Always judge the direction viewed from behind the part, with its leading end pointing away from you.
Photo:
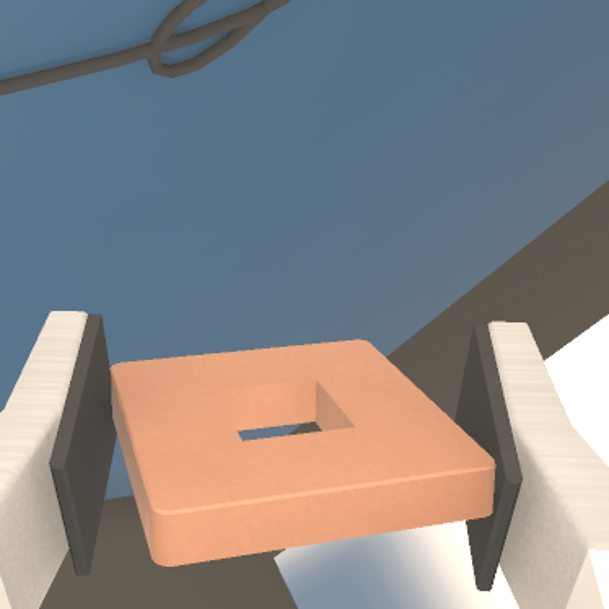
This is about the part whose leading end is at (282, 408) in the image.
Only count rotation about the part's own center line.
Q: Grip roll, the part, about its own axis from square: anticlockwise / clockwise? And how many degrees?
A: Clockwise, 18.0 deg
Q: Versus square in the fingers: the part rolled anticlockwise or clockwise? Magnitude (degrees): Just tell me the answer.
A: Clockwise, 18.0 deg
